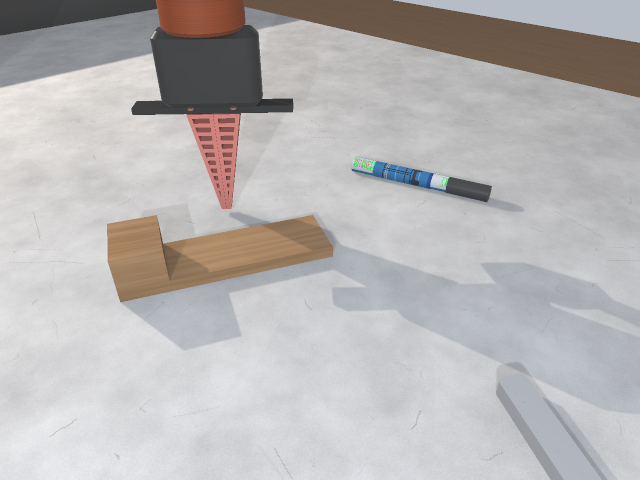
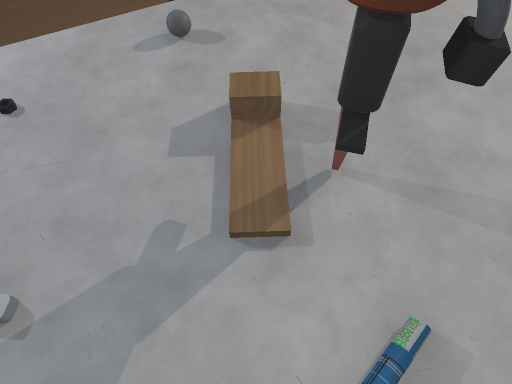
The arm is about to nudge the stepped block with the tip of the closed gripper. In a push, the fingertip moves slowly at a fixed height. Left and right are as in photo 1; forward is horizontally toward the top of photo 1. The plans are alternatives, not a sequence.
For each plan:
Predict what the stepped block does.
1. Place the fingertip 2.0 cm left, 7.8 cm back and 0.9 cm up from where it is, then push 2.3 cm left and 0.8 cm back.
It slides along with almost no turn.
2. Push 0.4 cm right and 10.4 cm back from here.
It slides, and turns clockwise by about 40° (seen from above).
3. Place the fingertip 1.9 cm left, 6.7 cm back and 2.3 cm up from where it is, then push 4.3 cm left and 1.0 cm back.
It slides, and turns counterclockwise by about 10° (seen from above).
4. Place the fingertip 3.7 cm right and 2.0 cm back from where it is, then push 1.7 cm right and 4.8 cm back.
It slides, and turns clockwise by about 20° (seen from above).
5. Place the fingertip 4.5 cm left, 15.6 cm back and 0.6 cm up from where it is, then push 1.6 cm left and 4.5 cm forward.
It slides, and turns clockwise by about 10° (seen from above).
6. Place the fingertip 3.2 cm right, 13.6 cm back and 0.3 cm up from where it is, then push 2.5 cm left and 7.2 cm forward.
It slides, and turns counterclockwise by about 30° (seen from above).
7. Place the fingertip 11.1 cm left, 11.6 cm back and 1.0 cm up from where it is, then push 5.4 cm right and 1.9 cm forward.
It slides along with almost no turn.
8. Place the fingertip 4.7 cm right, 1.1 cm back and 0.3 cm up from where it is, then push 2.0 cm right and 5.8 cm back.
It slides, and turns clockwise by about 20° (seen from above).
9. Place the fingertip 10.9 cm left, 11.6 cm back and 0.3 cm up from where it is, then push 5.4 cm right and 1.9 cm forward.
It slides along with almost no turn.
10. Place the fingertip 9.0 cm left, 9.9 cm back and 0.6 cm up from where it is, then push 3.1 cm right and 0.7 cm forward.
It slides along with almost no turn.
